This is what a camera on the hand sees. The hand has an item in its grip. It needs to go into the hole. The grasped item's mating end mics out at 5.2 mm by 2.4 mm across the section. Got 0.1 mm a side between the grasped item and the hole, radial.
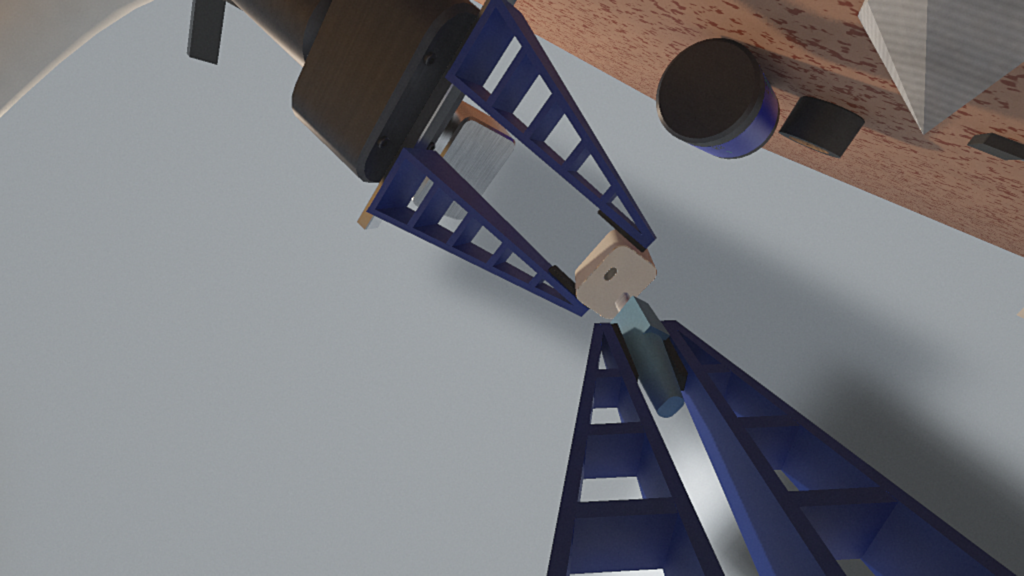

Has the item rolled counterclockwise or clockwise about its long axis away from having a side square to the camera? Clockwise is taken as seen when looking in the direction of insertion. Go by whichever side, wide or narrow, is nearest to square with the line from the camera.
counterclockwise

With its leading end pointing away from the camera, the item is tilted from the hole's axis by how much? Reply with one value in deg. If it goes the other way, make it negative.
-6

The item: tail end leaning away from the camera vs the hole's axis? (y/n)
yes

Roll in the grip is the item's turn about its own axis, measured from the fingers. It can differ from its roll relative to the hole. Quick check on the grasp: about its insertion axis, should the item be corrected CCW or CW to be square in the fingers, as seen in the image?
CCW

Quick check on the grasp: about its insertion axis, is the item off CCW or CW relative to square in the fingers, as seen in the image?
CW

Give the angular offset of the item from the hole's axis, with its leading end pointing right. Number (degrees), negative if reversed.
-6

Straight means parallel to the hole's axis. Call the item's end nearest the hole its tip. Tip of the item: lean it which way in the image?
Right

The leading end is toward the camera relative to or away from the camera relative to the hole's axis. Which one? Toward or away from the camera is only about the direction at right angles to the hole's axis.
toward

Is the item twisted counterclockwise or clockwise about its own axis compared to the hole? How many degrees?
counterclockwise, 5°

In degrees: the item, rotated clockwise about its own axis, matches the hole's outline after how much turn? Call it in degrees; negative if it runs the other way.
5
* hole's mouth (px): (610, 274)
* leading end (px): (621, 299)
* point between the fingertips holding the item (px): (633, 330)
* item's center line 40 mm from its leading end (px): (666, 397)
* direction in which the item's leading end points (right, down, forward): [-0.04, -0.52, 0.85]
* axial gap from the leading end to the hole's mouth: 23.7 mm
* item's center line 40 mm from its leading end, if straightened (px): (643, 386)
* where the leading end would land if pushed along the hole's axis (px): (613, 265)
